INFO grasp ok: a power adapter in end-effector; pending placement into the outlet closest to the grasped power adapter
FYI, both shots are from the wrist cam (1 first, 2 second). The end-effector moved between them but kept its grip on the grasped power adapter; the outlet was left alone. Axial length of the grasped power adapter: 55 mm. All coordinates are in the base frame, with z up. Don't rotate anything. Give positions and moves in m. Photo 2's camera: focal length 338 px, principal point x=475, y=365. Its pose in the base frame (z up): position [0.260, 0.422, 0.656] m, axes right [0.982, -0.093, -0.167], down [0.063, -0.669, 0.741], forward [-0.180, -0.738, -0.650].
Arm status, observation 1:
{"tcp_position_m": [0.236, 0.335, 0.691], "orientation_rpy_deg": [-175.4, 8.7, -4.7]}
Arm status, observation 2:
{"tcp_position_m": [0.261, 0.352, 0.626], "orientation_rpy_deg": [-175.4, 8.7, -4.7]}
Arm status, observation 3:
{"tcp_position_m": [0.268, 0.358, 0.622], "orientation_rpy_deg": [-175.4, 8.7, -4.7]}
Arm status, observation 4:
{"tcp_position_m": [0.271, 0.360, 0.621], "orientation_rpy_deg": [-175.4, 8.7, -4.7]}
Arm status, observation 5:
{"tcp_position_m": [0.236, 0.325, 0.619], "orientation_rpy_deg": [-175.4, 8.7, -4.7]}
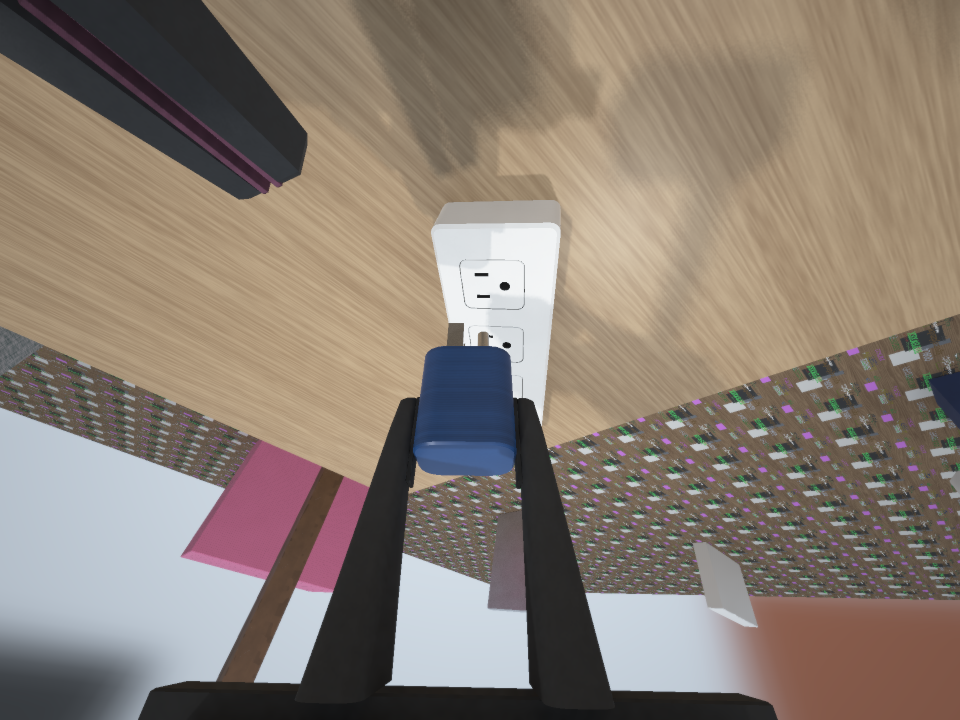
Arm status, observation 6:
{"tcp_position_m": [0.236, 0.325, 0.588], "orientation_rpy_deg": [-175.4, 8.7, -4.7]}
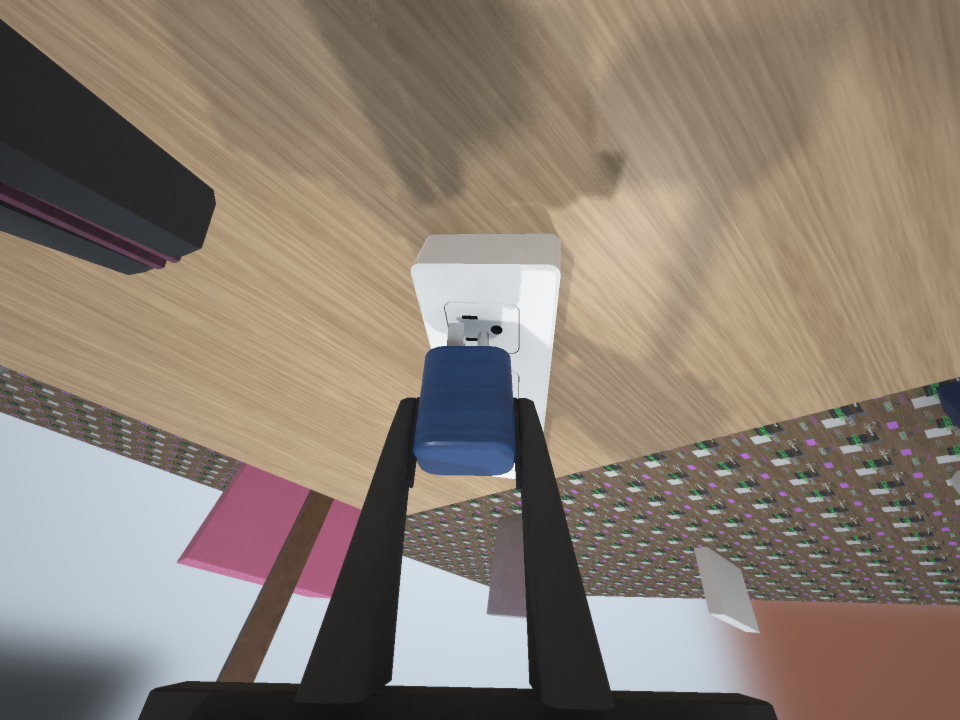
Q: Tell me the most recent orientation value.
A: [-175.4, 8.7, -4.7]
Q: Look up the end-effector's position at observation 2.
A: [0.261, 0.352, 0.626]
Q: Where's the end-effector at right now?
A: [0.236, 0.325, 0.588]
